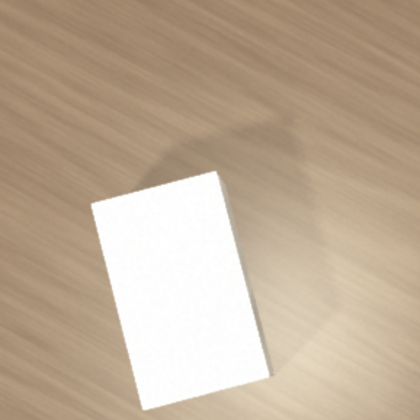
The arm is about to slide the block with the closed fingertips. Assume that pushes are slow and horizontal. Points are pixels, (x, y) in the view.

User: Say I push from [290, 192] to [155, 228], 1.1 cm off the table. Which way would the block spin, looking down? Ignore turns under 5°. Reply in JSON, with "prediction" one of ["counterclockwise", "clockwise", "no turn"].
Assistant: {"prediction": "counterclockwise"}
